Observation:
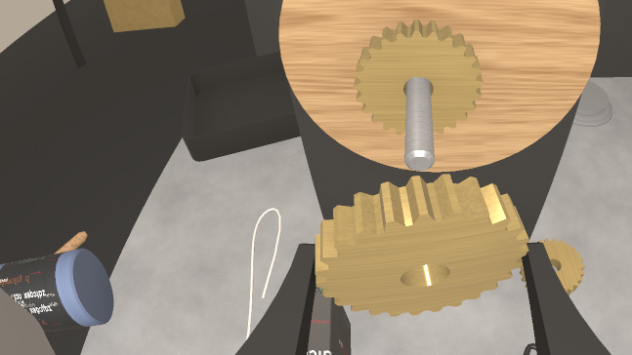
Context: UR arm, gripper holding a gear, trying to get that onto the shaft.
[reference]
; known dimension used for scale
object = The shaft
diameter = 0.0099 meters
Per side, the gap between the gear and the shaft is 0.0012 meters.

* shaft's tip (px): (419, 163)
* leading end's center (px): (418, 242)

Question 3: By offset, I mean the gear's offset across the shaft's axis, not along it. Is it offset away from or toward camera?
Toward

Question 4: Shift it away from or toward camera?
Away
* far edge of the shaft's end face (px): (419, 171)
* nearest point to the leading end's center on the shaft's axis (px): (420, 247)
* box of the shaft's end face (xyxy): [409, 156, 430, 171]

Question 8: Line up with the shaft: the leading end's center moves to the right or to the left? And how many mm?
right, 0.6 mm

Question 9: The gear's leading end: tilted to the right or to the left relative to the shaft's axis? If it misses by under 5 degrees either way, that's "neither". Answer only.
left
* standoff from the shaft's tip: 31.6 mm
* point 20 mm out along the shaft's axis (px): (420, 213)
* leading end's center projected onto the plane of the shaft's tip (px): (417, 157)
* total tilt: 9 degrees
